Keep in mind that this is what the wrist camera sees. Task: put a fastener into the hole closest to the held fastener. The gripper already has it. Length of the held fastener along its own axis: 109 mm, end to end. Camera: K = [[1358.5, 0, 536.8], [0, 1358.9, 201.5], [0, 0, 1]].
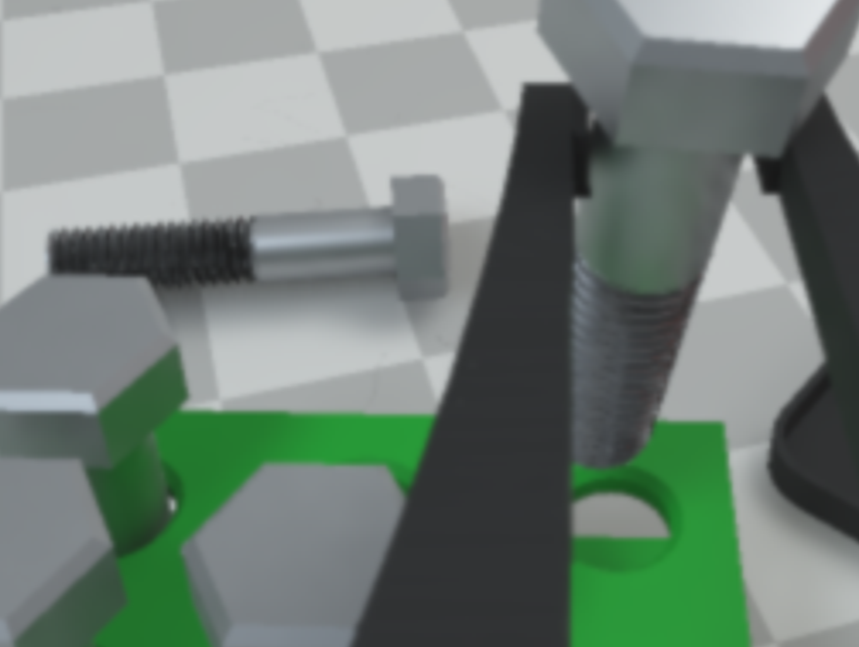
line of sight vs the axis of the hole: 39 degrees

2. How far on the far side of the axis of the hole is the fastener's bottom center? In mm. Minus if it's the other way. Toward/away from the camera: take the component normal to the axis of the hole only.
0.0

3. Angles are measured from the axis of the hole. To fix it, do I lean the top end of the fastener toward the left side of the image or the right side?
Left side

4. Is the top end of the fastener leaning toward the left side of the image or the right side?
Right side
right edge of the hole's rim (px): (672, 520)
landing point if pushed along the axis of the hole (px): (590, 514)
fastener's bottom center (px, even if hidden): (596, 419)
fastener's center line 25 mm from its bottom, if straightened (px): (602, 311)
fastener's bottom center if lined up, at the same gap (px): (620, 421)
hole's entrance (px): (613, 516)

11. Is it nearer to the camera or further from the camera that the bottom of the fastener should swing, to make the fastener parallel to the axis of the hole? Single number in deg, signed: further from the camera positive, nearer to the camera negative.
-15

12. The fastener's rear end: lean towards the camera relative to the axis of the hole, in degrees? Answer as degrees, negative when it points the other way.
15
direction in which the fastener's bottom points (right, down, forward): [-0.08, 0.59, 0.81]
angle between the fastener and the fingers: 63 degrees
